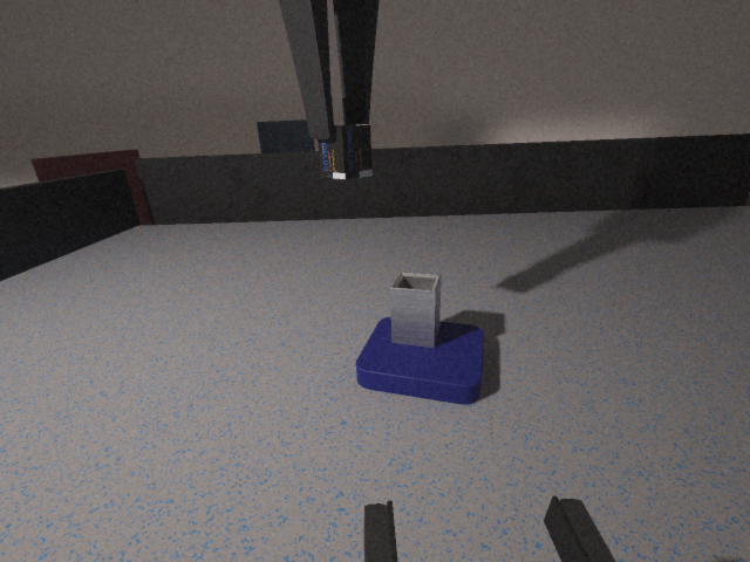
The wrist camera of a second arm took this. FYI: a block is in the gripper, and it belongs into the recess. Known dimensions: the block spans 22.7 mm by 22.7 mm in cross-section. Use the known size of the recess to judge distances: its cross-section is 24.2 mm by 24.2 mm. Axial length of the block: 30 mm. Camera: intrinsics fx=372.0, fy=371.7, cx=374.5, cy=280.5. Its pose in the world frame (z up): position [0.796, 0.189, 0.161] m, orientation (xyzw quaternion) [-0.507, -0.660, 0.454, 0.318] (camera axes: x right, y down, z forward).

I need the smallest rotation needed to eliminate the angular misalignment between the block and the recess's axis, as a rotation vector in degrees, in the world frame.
[0, 0, 0]

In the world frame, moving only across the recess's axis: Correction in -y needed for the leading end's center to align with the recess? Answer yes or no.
no

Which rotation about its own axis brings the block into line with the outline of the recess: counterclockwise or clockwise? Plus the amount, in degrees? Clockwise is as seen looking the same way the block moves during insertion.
28° counterclockwise

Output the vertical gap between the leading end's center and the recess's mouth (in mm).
73.5

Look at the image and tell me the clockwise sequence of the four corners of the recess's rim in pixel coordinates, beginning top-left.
(403, 273), (436, 275), (431, 289), (395, 286)

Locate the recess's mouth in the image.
(416, 280)

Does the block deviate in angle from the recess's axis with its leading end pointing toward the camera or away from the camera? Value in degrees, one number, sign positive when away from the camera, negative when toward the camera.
0

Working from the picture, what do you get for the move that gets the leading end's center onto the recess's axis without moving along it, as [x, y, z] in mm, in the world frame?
[-15.2, 41.6, 0.0]

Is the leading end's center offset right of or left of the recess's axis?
left

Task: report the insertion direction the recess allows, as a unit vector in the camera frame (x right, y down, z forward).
[0.04, 0.92, 0.39]

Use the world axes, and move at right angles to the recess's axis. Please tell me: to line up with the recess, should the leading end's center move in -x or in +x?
-x

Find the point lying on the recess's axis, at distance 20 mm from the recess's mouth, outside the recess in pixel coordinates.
(416, 254)

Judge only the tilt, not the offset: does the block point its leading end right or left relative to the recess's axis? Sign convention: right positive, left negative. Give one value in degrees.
0

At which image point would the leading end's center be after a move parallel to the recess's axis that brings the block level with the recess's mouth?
(354, 284)

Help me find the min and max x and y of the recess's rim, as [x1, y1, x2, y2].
[395, 273, 436, 289]

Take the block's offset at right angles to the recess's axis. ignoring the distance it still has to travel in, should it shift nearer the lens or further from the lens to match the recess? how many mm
further from the lens, 3.4 mm

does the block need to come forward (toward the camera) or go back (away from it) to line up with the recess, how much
back, 3.4 mm
